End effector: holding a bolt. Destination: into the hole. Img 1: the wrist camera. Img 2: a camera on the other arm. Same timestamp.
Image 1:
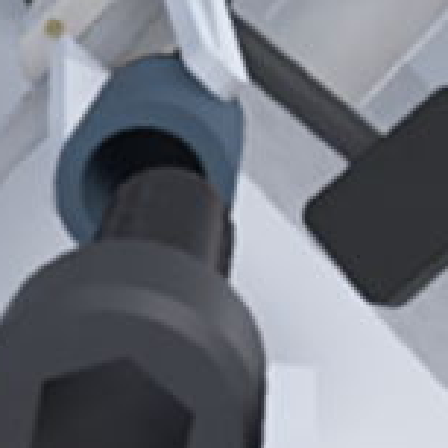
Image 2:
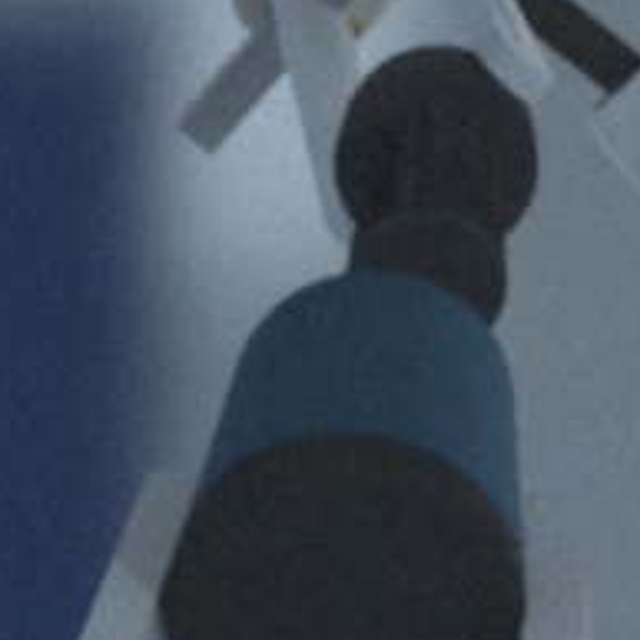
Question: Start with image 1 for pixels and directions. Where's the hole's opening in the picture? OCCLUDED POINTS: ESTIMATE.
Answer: [144, 188]
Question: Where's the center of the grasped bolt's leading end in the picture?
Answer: [168, 230]
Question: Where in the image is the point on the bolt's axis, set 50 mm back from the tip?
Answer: [134, 351]
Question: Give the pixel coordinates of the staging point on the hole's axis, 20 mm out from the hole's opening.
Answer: [131, 221]
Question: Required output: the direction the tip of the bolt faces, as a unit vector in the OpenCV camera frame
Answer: [0.01, -0.38, 0.93]
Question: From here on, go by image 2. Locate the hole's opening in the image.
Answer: [372, 406]
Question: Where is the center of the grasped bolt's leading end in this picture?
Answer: [426, 287]
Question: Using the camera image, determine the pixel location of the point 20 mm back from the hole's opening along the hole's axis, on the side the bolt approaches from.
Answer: [381, 339]
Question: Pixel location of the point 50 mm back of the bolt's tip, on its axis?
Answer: [435, 176]
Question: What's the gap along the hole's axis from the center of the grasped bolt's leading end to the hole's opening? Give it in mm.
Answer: 27 mm
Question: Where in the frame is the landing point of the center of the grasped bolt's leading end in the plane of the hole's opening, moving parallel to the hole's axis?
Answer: [419, 372]
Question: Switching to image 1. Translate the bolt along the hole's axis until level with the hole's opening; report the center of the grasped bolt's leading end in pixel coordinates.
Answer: [182, 184]
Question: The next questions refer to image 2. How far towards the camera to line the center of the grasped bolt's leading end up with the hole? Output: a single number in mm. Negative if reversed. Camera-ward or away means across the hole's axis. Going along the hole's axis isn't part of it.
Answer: -4
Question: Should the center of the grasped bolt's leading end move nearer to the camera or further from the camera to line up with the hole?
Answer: Further
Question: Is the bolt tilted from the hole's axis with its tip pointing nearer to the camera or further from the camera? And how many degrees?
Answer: 0 deg
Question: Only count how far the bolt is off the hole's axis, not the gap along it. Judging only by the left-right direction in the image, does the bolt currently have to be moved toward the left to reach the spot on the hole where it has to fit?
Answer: Yes
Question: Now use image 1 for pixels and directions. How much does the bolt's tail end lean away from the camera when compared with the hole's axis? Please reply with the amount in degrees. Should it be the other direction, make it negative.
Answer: 0
